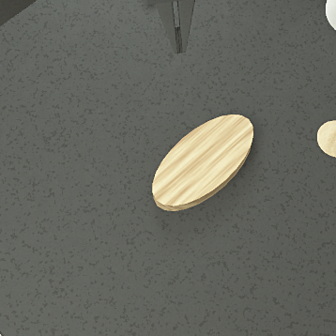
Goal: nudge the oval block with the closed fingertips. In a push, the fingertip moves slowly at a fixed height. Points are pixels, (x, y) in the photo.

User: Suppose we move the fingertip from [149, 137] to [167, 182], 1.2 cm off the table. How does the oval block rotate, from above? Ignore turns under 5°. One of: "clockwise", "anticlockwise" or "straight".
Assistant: anticlockwise
